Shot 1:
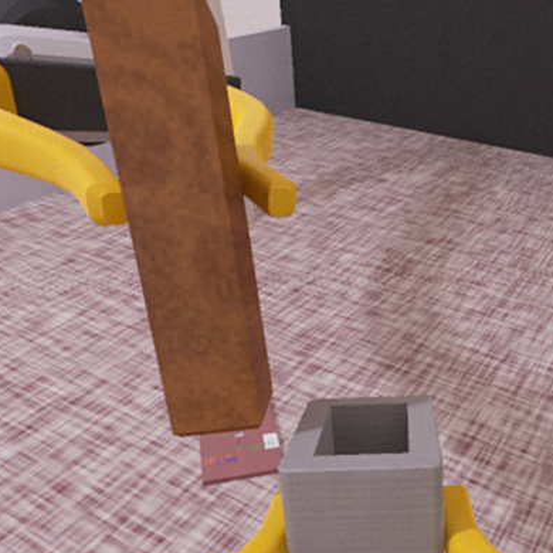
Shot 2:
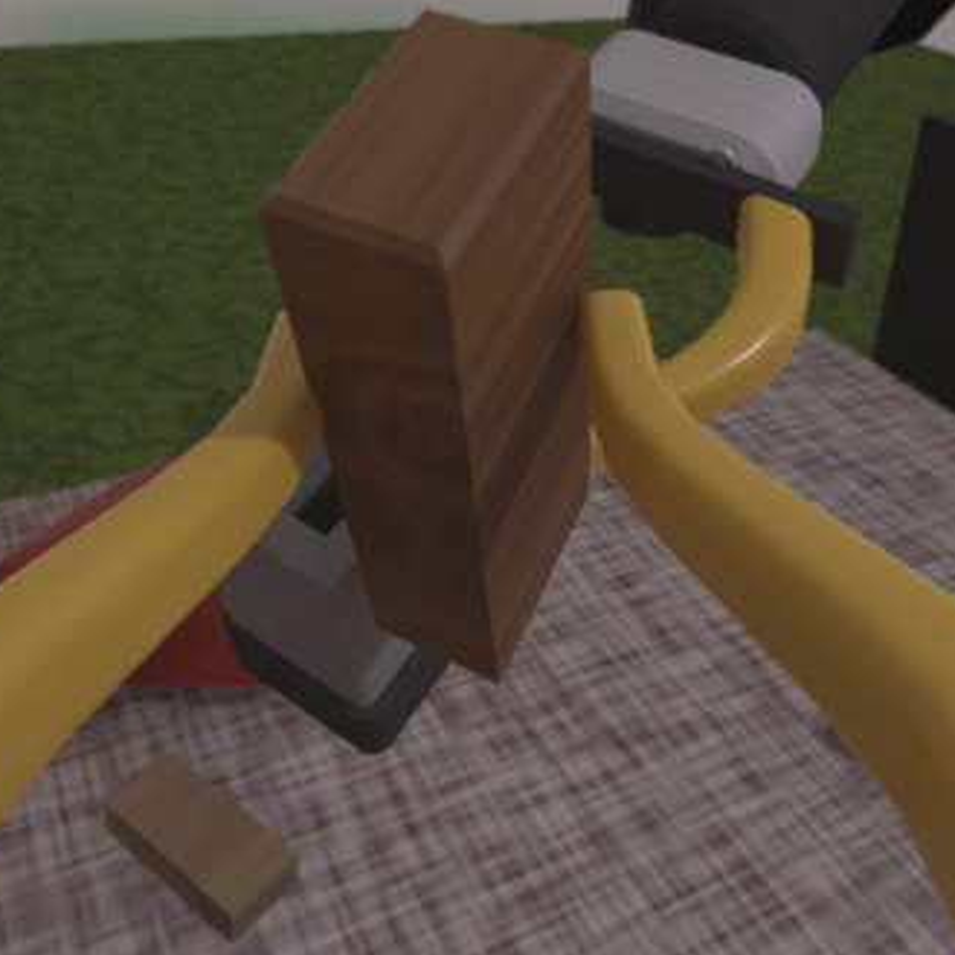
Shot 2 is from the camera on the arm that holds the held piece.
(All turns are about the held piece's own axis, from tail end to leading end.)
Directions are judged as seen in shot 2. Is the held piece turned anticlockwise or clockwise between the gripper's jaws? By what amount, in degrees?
Clockwise, 27 degrees

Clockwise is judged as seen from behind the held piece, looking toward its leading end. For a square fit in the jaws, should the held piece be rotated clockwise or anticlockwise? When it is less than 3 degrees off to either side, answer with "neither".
Anticlockwise

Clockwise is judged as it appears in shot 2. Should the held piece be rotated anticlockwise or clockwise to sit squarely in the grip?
Anticlockwise
